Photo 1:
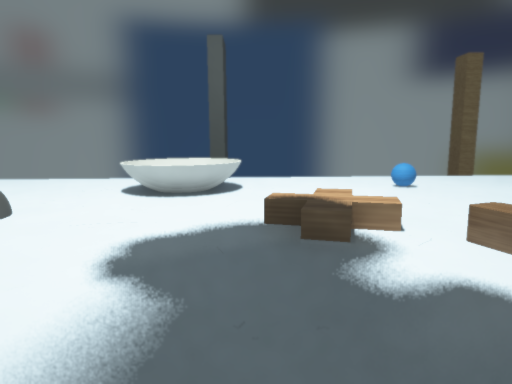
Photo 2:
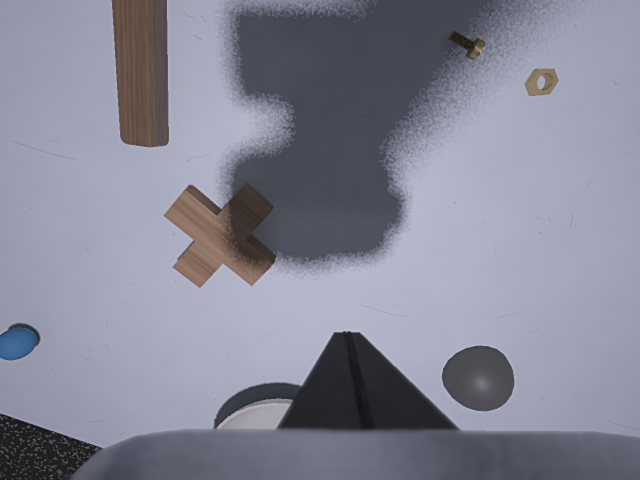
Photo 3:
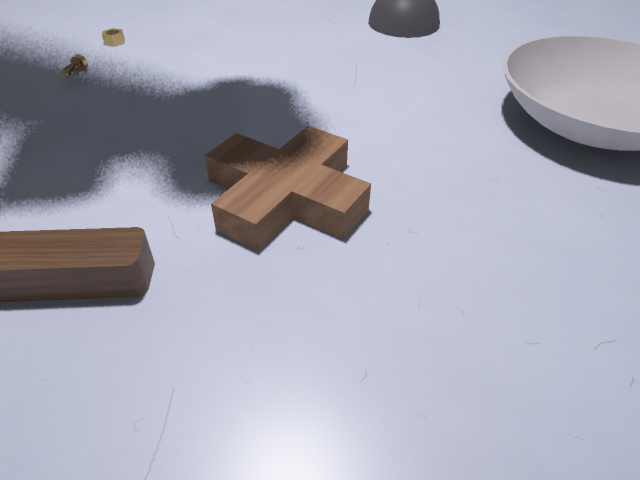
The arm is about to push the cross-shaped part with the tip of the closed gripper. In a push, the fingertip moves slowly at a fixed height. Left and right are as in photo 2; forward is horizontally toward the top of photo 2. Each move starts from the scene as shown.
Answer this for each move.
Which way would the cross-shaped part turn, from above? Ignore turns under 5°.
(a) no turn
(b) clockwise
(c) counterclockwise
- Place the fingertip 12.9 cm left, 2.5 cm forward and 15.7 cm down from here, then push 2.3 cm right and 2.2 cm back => a
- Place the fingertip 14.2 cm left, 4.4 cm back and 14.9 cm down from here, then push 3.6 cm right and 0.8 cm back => c
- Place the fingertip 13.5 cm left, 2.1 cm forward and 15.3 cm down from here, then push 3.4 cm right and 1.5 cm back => b
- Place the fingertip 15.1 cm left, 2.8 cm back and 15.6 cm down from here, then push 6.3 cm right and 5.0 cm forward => b
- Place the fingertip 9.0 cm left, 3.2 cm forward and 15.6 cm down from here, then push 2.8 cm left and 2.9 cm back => c
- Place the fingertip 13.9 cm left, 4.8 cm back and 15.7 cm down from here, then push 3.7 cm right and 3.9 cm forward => b
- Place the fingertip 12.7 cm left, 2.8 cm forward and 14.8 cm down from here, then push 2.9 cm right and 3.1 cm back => a
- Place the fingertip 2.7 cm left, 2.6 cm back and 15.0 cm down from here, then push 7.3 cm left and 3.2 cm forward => c
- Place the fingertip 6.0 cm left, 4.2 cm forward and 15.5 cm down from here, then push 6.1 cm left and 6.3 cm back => c
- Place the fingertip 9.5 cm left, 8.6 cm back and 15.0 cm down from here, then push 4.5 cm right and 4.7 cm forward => c
